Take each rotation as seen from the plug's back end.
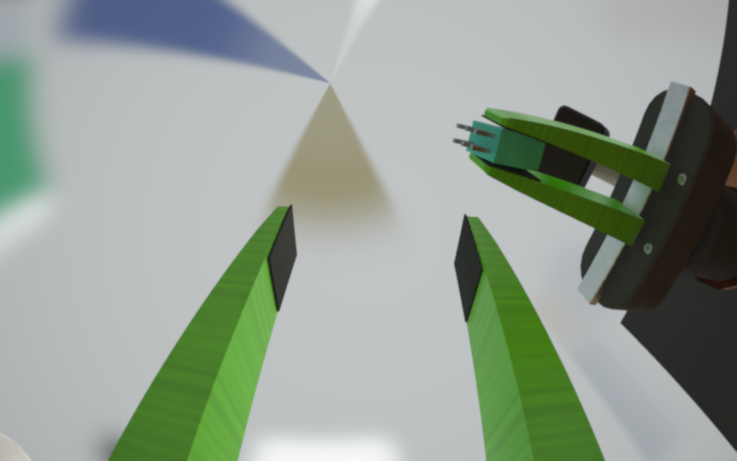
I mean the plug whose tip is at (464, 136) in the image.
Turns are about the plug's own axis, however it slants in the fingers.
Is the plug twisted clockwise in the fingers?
Yes
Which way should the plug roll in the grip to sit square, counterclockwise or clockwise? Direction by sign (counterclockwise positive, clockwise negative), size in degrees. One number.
6
